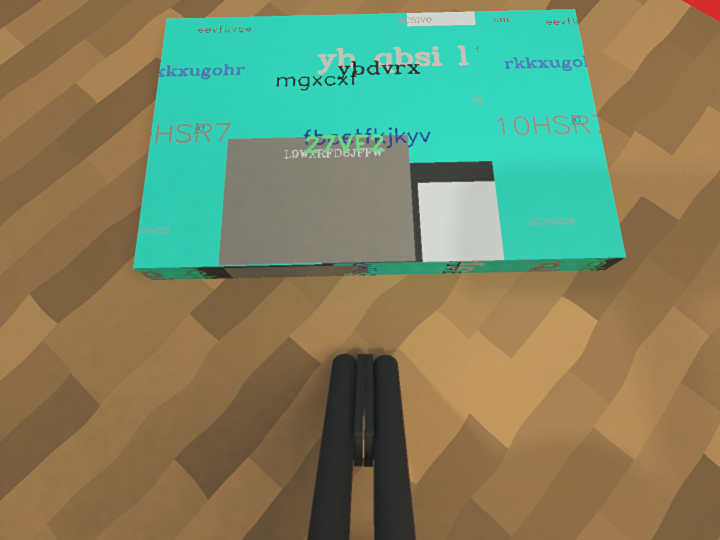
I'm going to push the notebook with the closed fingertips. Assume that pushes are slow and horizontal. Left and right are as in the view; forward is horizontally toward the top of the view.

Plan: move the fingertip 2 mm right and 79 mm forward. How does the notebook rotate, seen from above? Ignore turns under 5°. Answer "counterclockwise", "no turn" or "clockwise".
no turn
